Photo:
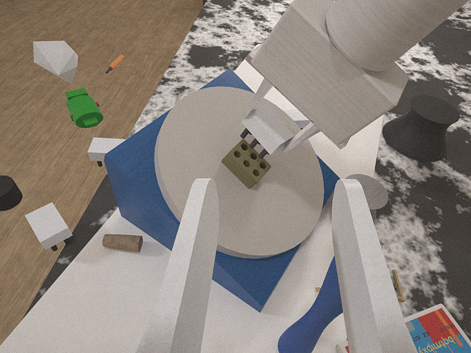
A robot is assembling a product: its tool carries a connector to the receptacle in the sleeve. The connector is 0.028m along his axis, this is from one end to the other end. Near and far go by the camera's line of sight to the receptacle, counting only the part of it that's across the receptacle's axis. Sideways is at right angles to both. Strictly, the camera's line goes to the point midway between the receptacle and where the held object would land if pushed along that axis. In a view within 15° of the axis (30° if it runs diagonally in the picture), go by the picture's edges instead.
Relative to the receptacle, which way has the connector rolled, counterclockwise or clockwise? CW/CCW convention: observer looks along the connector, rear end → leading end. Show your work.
Across its leading end, its midline runs from [245, 133] to [265, 155]
Matched to the receptacle, that would run from [243, 134] to [266, 154]
So it's rolled about 11° clockwise
Final answer: Clockwise

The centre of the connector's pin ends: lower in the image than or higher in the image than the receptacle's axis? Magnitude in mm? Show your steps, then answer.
Leading end at [255, 144], receptacle at [250, 159]
Gap along the axis ≈ 14.2 mm
Pushed straight in, it lands at [247, 151]
Its miss has a component of 7.6 px up in the image
Scale that way ≈ 1.09 px/mm
Offset = 7.6 / 1.09 = 7.0 mm
Final answer: Higher, 7.0 mm

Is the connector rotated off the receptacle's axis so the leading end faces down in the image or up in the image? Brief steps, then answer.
Leading end at [255, 144]
20 mm back along its center line: [267, 130]
If it were straight, that would be at [266, 133]
The difference has a component of 1.8 px up in the image
At about 1.19 px/mm, that's 1.8 / 1.19 = 1.5 mm
Its rear end leans asin(1.5 / 20) = 4° that way, so its leading end points down in the image
Final answer: Down

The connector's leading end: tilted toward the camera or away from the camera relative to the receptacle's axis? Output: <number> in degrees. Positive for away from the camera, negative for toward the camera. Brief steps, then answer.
Leading end at [255, 144]
20 mm back along its center line: [267, 130]
If it were straight, that would be at [266, 133]
The difference has a component of 2.9 px away from the camera
At about 0.84 px/mm, that's 2.9 / 0.84 = 3.5 mm
Its rear end leans asin(3.5 / 20) = 10° that way, so its leading end points toward the camera
Final answer: -10

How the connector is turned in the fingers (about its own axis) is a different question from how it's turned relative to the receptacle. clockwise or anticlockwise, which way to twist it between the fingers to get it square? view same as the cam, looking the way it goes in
anticlockwise

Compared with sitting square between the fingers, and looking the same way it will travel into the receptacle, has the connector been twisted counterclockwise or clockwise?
clockwise

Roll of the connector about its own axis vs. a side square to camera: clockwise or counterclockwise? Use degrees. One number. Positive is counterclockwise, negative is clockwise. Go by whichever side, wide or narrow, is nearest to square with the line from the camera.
-14
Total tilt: 11 deg
